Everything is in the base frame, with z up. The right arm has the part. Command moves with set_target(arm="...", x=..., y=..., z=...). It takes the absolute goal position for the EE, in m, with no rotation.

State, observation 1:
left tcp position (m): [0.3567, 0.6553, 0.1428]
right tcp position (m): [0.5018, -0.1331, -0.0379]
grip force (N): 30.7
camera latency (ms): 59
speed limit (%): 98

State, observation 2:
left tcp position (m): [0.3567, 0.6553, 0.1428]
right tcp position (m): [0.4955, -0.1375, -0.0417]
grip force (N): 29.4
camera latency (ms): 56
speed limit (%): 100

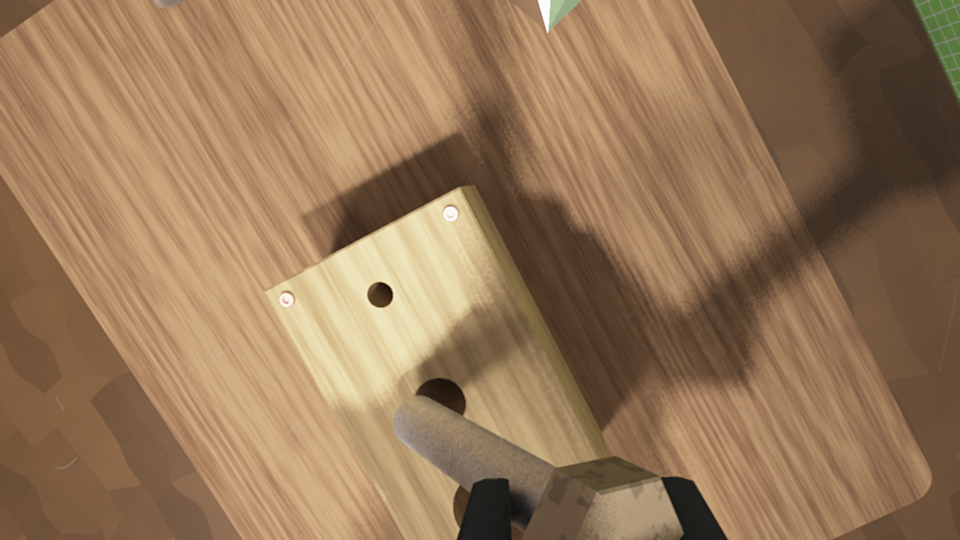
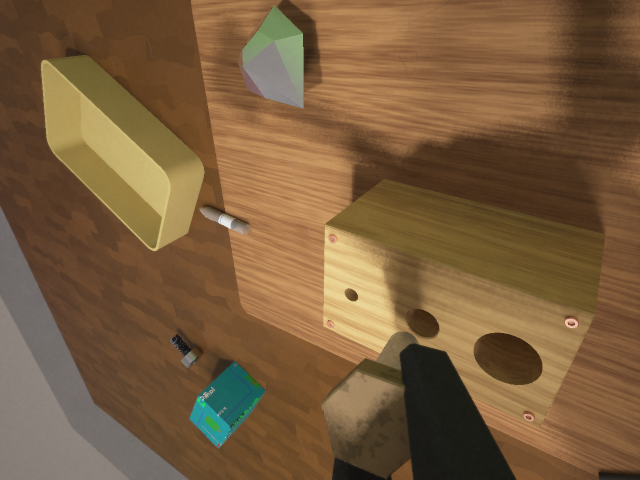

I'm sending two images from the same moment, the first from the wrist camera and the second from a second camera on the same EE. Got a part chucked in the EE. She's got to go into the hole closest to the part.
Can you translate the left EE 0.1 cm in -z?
set_target(arm="left", x=0.3567, y=0.6553, z=0.1418)
